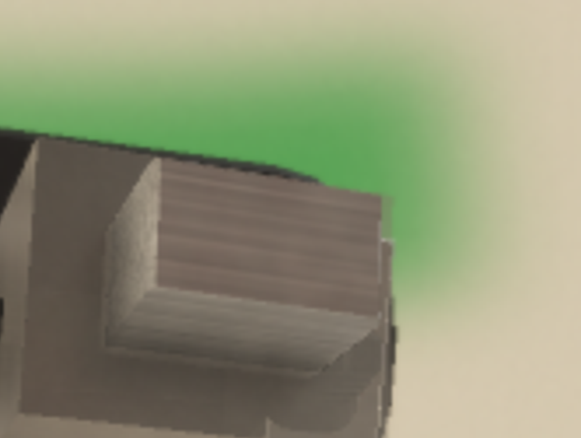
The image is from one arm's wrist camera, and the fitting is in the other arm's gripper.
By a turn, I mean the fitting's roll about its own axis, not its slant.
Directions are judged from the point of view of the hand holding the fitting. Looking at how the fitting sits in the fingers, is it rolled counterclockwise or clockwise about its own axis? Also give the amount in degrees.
counterclockwise, 2°
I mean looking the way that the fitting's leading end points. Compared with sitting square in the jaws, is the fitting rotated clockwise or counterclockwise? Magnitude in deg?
counterclockwise, 2°
